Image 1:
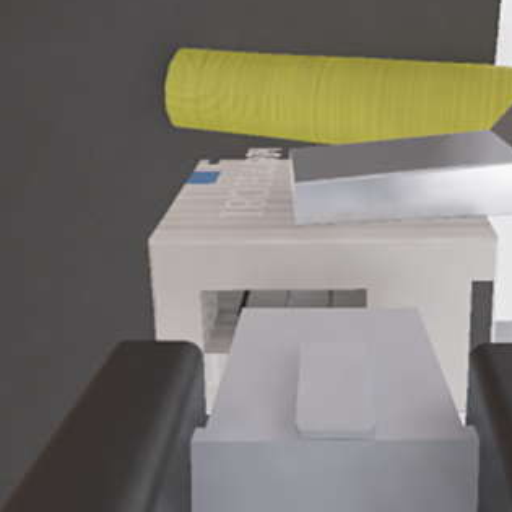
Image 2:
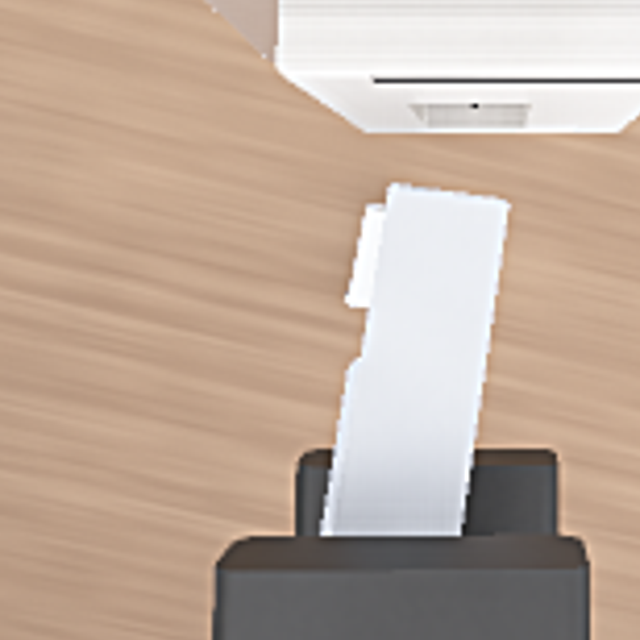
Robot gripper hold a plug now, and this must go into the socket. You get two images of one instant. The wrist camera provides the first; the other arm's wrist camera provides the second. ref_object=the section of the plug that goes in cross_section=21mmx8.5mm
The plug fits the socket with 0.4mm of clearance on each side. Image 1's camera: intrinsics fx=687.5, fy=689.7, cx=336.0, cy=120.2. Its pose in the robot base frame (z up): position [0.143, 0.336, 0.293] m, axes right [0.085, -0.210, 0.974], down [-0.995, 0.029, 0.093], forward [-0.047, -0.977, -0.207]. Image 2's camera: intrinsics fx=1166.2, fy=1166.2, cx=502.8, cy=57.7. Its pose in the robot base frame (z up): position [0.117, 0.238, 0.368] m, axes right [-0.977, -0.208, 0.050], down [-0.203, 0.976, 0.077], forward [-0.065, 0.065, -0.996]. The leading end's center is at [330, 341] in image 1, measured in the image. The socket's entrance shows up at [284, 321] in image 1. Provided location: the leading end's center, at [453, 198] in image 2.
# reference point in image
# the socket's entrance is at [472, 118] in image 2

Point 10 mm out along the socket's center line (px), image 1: [277, 366]
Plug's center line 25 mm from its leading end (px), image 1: [334, 463]
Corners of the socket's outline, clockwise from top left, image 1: [199, 290], [367, 288], [367, 352], [203, 353]
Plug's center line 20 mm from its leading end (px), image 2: [412, 460]
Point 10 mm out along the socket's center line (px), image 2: [472, 237]
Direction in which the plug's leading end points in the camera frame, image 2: [0.15, -0.97, 0.17]
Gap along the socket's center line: 7 mm
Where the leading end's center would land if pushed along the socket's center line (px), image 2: [453, 110]
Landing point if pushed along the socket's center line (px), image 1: [330, 311]
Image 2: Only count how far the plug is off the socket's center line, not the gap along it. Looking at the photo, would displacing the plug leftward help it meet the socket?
No
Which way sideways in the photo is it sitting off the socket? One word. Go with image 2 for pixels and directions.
left
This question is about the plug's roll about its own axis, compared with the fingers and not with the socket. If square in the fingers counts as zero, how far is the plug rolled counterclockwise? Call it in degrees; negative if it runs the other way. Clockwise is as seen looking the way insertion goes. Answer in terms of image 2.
0
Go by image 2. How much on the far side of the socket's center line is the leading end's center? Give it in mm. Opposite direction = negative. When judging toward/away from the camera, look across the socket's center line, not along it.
-6
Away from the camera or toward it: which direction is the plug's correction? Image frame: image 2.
Away from the camera.
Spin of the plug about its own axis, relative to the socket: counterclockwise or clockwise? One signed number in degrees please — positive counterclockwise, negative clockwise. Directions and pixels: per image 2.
-1
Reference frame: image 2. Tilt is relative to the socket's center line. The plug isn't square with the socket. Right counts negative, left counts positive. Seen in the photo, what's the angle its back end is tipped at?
8°
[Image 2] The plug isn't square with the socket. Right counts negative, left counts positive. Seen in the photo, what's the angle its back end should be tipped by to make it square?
-8°
